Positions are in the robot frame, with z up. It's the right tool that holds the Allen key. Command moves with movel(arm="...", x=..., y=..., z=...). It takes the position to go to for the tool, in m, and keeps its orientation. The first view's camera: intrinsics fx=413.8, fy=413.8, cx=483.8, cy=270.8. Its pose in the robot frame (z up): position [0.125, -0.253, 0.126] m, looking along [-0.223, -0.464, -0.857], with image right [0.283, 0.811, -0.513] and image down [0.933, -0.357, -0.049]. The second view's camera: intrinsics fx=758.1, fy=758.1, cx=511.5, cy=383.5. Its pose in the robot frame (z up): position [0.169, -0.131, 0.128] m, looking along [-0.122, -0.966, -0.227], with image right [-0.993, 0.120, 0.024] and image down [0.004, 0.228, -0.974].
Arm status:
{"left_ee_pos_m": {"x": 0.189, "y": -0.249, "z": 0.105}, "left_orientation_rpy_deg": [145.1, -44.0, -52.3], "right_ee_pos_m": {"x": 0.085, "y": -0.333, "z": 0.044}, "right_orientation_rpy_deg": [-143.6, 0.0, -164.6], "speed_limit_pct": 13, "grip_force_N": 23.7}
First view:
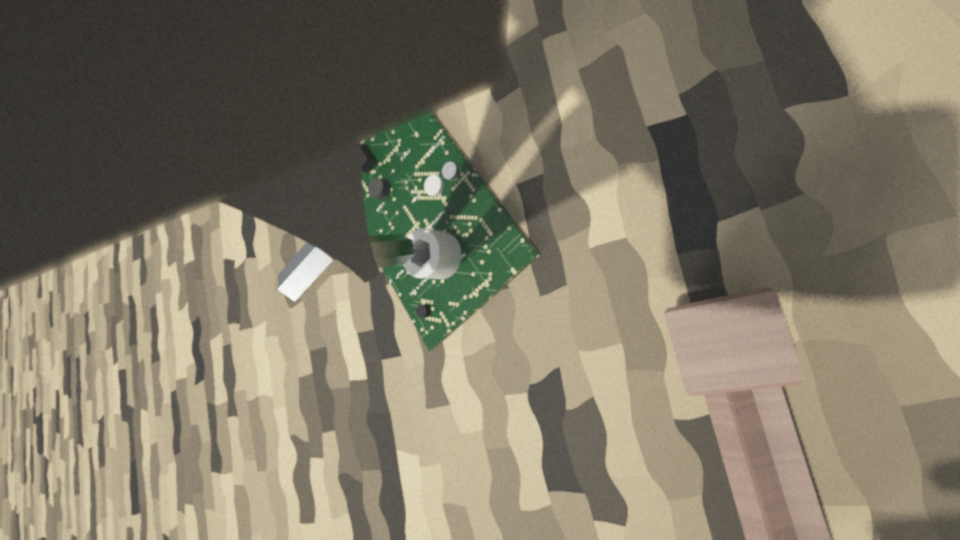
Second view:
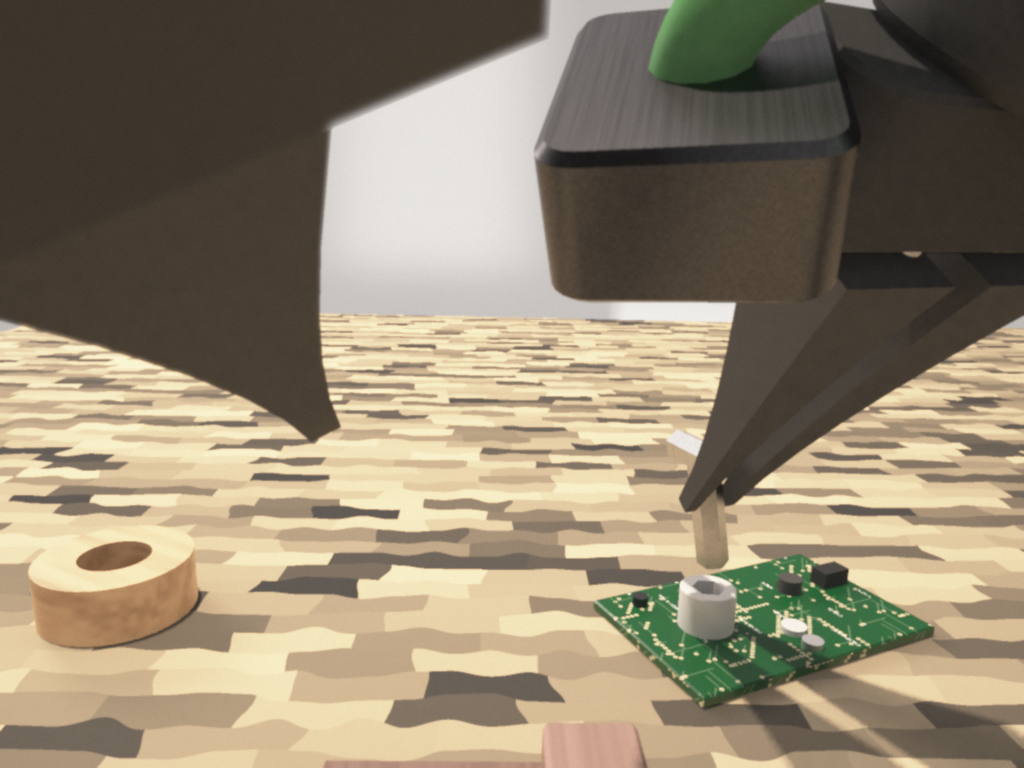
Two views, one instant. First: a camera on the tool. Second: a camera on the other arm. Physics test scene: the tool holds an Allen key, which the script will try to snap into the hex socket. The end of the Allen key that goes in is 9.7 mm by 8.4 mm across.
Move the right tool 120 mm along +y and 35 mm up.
movel(arm="right", x=0.085, y=-0.213, z=0.079)
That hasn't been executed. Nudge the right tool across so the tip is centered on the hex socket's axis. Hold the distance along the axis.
movel(arm="right", x=0.086, y=-0.333, z=0.044)
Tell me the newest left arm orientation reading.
[145.1, -44.0, -52.3]
